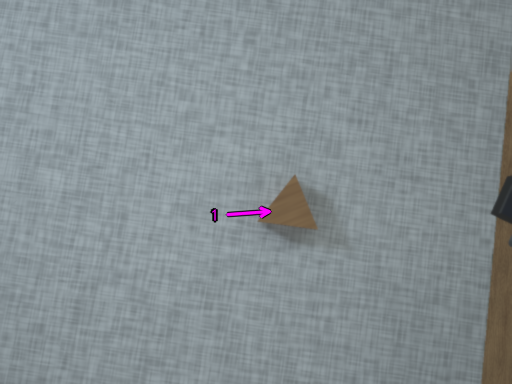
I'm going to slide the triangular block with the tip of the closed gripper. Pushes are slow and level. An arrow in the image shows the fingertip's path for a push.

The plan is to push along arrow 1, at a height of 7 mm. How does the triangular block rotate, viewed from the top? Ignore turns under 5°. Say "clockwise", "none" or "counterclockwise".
counterclockwise
